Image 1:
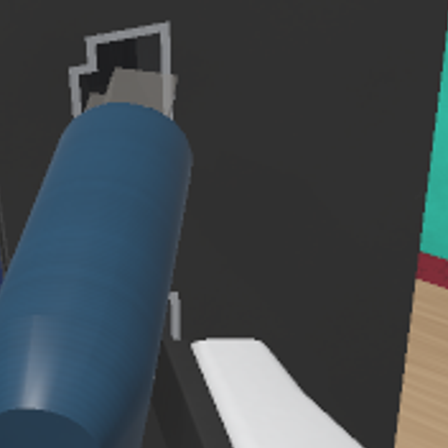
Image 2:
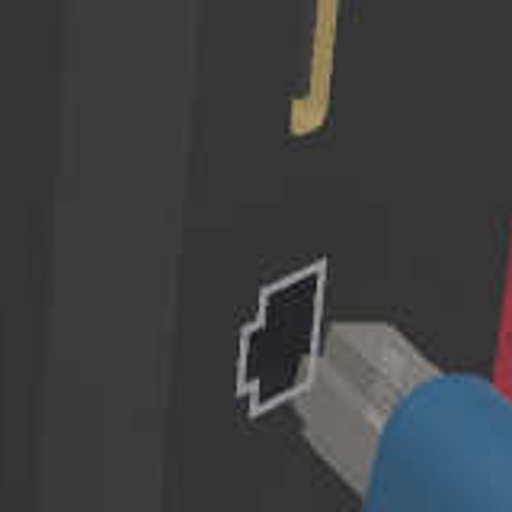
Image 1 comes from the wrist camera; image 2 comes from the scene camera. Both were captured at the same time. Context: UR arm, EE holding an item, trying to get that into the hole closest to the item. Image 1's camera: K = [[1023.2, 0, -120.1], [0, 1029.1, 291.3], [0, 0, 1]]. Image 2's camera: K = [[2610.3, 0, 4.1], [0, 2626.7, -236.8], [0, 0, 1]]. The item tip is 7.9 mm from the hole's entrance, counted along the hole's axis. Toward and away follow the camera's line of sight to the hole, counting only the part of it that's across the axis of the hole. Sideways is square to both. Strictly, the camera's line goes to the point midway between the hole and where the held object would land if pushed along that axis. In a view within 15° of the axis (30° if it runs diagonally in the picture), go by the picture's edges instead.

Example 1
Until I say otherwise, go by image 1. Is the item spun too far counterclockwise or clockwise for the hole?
Clockwise
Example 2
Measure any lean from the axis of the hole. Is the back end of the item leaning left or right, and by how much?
Left, 16.9°
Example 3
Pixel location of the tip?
(138, 119)
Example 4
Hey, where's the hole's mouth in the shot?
(130, 88)
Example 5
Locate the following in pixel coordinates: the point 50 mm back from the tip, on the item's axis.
(53, 418)
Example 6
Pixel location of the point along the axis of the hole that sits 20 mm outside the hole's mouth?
(171, 169)
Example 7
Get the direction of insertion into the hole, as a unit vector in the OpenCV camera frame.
[0.00, -0.57, 0.82]
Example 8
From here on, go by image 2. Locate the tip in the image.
(344, 378)
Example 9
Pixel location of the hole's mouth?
(287, 338)
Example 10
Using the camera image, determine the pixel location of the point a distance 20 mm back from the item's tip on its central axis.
(459, 492)
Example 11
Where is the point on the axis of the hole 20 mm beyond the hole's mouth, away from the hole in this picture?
(448, 433)
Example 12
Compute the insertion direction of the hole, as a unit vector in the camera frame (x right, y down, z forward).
[-0.67, -0.28, 0.69]
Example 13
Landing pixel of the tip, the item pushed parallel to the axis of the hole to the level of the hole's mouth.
(282, 341)
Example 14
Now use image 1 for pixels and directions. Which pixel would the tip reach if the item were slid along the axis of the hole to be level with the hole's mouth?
(124, 89)
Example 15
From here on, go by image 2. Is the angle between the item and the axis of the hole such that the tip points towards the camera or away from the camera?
away
